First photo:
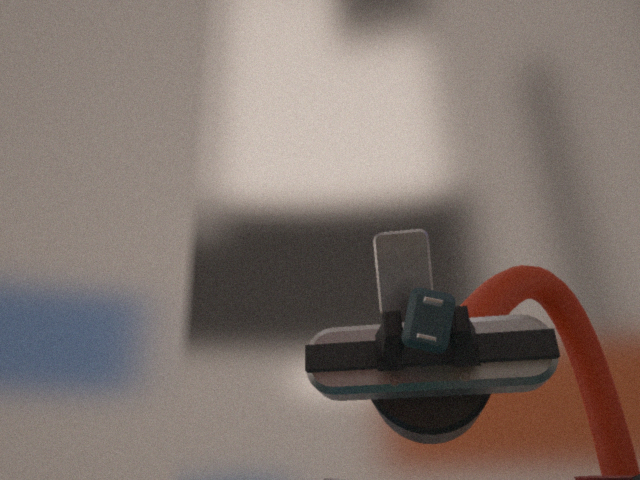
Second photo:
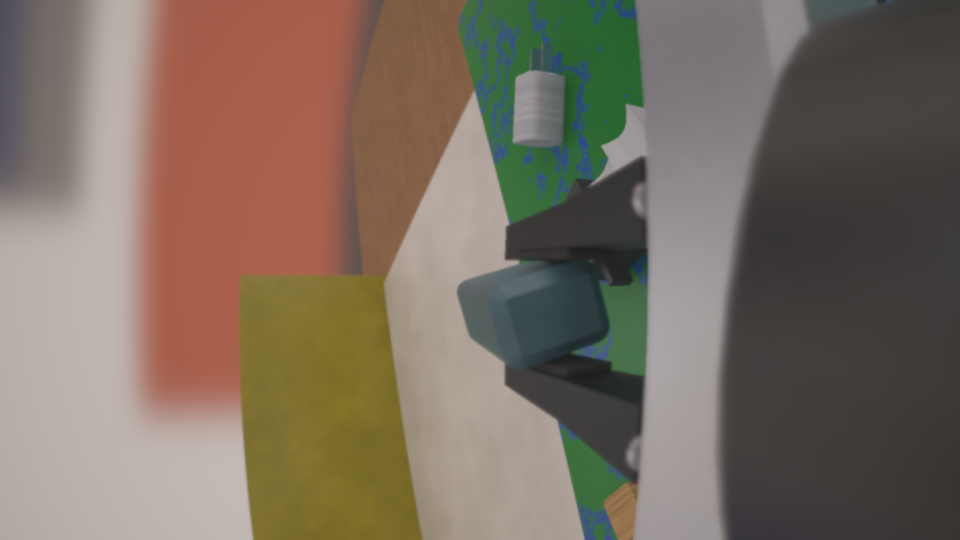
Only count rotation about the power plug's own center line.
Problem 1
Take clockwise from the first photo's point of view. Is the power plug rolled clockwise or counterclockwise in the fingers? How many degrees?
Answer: 17 degrees clockwise
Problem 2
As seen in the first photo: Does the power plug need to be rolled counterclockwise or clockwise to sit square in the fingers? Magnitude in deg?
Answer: 17 degrees counterclockwise
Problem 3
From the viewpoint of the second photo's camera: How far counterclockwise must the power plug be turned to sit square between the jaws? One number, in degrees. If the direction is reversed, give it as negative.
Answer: -17
